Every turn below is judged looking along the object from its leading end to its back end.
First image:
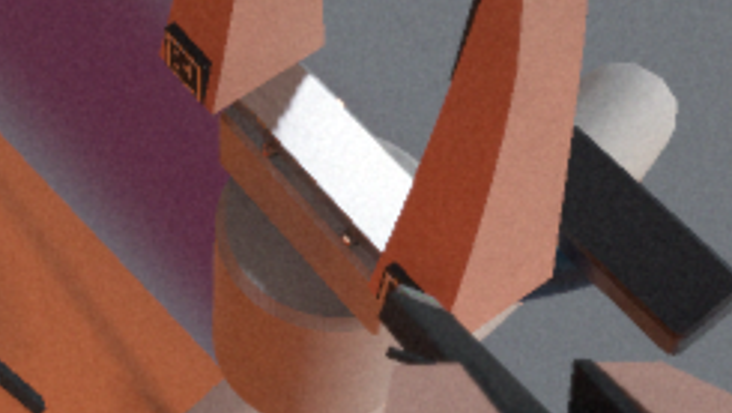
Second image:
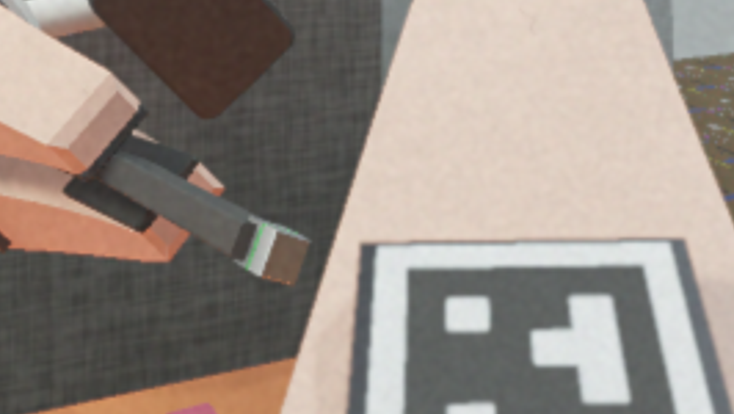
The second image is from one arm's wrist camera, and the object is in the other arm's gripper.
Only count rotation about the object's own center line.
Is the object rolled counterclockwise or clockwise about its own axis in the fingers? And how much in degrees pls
counterclockwise, 22°
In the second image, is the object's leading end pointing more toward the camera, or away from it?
toward
